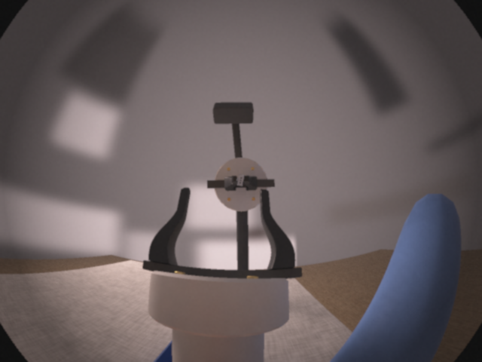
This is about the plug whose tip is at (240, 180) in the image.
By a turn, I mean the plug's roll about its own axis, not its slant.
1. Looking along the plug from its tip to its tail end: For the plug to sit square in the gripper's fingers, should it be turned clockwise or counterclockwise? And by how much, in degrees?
counterclockwise, 12°
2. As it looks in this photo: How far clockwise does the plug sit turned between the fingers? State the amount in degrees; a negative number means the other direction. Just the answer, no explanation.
12
